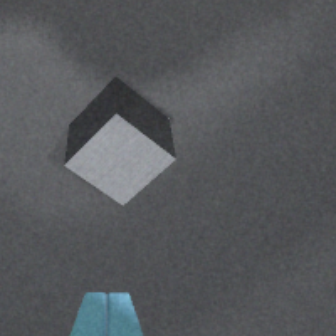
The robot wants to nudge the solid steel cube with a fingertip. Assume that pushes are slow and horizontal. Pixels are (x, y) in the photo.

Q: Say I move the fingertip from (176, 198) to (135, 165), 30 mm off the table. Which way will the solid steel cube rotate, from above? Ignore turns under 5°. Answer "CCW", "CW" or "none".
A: none
